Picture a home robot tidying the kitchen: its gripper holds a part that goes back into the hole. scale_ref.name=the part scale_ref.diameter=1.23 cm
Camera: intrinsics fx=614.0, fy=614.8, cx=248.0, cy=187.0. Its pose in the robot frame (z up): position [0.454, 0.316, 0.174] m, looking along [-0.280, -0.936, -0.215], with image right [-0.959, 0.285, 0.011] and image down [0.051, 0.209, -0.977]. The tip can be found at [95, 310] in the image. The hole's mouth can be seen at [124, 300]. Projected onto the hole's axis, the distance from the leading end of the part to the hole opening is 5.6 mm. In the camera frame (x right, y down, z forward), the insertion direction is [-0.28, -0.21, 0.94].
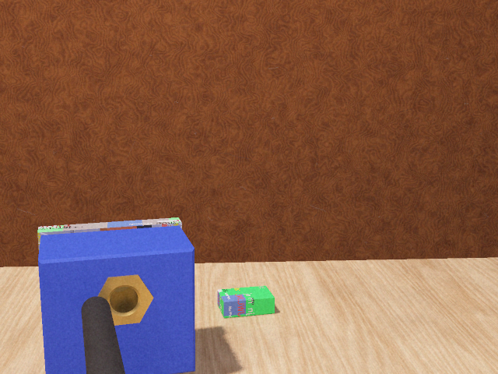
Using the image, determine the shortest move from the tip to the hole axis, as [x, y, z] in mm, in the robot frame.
[-12.7, 0.0, 0.6]
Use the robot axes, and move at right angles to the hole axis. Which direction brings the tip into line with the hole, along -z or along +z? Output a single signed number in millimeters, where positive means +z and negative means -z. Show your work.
Move right ≈ 12.7 mm, along [-0.99, 0.00, 0.13]
Move to the far side ≈ 1.1 mm, along [-0.13, 0.00, -0.99]
z: 12.7 × 0.13 + 1.1 × -0.99 = 0.6 mm
Answer: 0.6
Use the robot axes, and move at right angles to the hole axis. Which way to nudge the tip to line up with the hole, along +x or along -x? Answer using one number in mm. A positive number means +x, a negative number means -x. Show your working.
Move right ≈ 12.7 mm, along [-0.99, 0.00, 0.13]
Move to the far side ≈ 1.1 mm, along [-0.13, 0.00, -0.99]
x: 12.7 × -0.99 + 1.1 × -0.13 = -12.7 mm
Answer: -12.7
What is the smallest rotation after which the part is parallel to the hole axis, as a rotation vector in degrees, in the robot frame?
[-5, 0, 0]
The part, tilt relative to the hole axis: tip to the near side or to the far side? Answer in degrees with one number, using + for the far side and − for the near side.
5
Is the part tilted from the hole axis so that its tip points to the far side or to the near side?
Far side
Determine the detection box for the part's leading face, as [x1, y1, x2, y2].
[81, 296, 110, 323]
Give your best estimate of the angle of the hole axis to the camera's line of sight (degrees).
23
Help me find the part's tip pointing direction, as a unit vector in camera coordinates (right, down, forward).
[-0.29, -0.13, 0.95]
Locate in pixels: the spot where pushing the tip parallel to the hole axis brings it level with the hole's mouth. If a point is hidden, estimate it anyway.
[95, 304]
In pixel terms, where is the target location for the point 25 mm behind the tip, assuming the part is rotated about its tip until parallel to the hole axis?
[99, 334]
